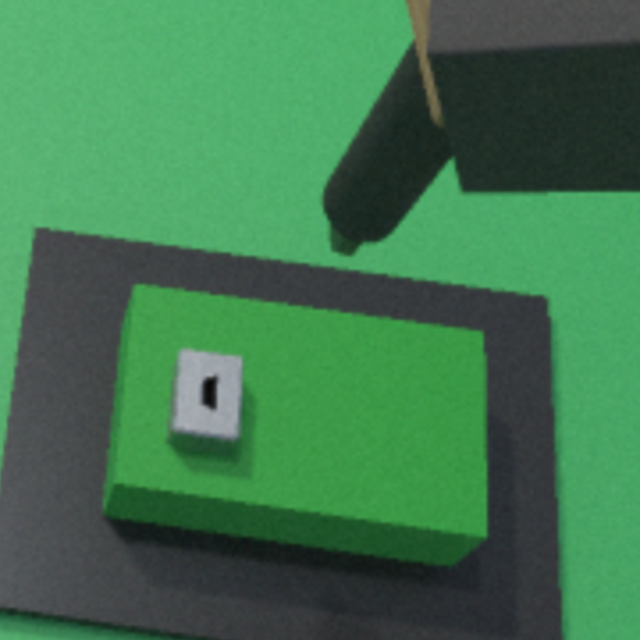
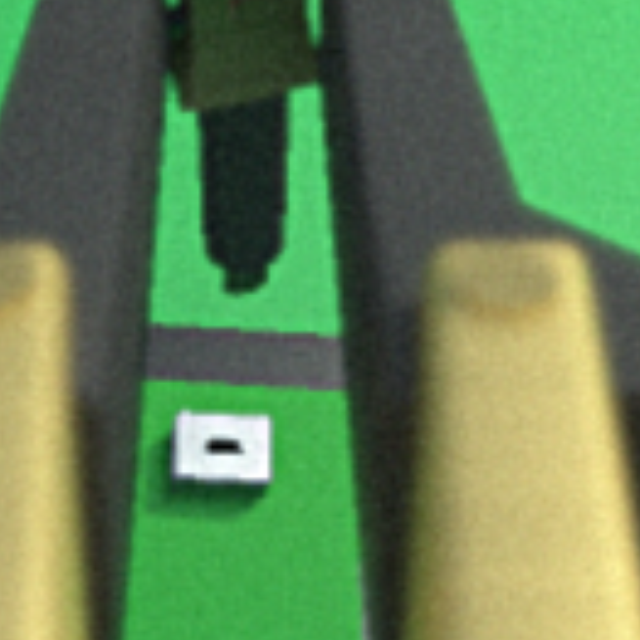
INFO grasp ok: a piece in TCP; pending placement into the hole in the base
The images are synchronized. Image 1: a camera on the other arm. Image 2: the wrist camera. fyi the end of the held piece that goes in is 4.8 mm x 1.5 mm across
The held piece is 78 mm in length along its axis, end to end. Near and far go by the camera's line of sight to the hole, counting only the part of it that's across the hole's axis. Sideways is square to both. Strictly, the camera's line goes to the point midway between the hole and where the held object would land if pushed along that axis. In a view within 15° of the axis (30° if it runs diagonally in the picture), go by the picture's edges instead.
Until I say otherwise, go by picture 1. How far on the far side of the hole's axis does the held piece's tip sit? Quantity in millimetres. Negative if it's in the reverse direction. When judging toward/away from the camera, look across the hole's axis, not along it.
-2
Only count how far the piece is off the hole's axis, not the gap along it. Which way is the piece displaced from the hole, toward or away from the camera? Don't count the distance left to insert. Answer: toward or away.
toward
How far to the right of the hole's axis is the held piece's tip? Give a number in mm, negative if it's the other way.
5
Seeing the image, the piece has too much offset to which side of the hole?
The right
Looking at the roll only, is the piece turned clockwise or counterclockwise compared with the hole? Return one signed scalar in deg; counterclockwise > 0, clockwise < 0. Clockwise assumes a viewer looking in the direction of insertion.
14.4
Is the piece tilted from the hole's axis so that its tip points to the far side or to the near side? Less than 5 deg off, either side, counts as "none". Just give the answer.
Far side
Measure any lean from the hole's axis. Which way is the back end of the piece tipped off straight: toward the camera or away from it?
The back end is tipped toward the camera.
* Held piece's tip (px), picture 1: (333, 244)
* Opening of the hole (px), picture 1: (209, 392)
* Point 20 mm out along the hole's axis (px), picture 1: (240, 326)
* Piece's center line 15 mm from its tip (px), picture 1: (376, 183)
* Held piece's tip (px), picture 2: (244, 292)
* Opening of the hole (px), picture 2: (224, 446)
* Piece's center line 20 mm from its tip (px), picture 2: (243, 186)
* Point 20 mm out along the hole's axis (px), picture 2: (245, 378)
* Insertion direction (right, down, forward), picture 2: [-0.12, 0.60, 0.79]
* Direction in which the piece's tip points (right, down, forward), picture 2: [0.02, 0.62, 0.79]
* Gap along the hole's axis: 48 mm
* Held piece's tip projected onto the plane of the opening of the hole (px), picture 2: (191, 473)
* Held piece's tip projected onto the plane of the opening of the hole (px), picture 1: (235, 424)
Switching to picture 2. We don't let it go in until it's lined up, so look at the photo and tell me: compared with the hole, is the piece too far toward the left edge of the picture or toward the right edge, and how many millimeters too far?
Toward the left edge, 3 mm
